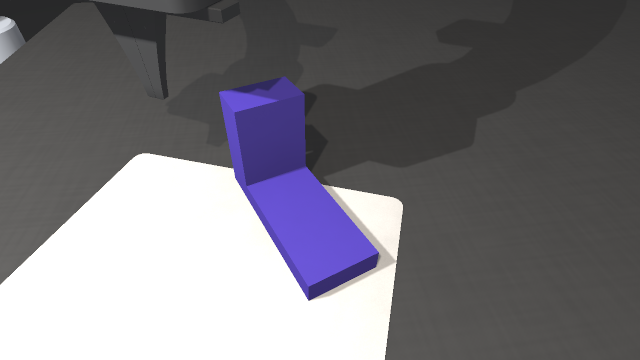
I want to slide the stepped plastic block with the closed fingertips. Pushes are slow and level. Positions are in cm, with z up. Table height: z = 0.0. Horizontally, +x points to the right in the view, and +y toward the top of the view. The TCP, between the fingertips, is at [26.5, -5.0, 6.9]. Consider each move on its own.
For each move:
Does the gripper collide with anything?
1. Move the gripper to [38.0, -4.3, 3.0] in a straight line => Yes
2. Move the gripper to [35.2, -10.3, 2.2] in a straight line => No
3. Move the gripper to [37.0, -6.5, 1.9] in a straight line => Yes
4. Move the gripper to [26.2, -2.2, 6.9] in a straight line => No
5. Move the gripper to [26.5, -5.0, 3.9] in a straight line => No
